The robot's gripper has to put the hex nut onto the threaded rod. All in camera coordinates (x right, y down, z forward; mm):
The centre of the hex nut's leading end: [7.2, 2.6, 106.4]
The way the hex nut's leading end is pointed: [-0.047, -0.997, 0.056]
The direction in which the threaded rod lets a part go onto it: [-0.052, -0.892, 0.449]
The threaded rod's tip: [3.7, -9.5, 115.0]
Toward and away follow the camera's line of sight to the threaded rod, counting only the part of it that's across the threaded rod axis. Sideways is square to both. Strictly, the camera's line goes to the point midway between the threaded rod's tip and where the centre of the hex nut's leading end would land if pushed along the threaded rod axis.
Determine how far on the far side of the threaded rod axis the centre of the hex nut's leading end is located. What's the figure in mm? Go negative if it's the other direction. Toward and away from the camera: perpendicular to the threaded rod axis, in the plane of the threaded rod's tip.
-2.1
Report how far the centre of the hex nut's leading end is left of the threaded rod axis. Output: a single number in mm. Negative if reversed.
-2.9
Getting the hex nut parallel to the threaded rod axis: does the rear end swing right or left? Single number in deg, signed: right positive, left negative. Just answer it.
2
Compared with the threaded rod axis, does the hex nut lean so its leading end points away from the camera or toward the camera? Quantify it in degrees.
Toward, 23°
